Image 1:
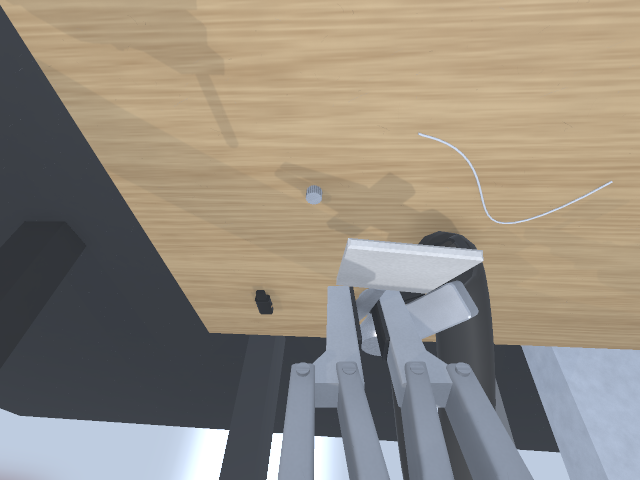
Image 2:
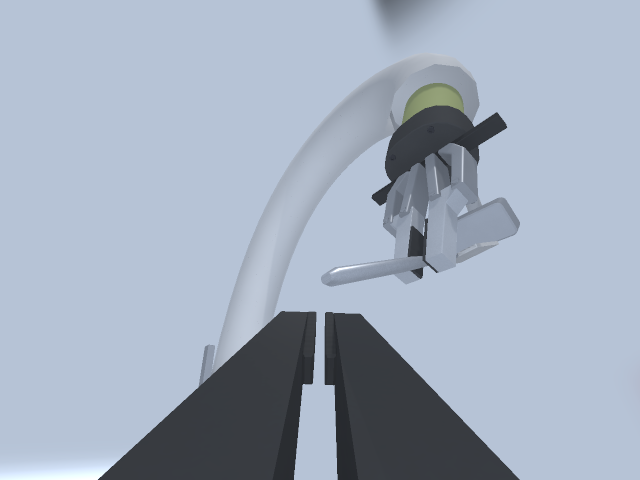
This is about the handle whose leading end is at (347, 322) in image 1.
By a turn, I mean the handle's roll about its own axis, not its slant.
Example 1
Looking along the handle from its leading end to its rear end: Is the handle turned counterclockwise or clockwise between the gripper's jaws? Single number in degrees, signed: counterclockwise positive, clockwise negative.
6
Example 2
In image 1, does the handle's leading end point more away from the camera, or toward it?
away
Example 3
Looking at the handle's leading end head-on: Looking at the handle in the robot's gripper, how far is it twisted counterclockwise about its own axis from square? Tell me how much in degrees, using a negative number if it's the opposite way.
6
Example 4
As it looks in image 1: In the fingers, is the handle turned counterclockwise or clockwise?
clockwise
